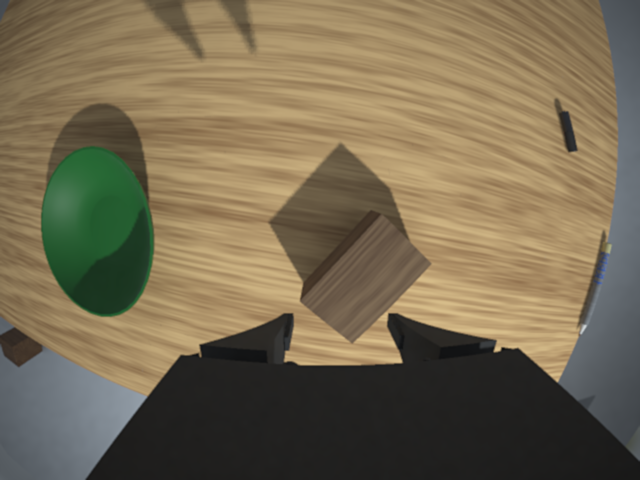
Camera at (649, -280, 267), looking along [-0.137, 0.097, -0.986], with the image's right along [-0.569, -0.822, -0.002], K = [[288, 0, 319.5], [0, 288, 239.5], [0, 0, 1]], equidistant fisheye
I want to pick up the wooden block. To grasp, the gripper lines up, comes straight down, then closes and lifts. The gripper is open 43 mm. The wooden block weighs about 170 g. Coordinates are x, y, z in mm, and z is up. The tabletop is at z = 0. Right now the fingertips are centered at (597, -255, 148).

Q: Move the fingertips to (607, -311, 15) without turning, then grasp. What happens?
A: It slips out as the fingers close.

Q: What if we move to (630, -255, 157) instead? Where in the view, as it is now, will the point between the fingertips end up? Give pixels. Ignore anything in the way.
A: (296, 269)

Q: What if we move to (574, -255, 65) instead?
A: (350, 295)

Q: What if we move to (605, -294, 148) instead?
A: (405, 258)

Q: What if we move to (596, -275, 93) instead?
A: (363, 266)

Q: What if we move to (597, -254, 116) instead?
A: (336, 296)

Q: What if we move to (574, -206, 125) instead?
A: (290, 372)

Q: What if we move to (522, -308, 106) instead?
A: (461, 329)
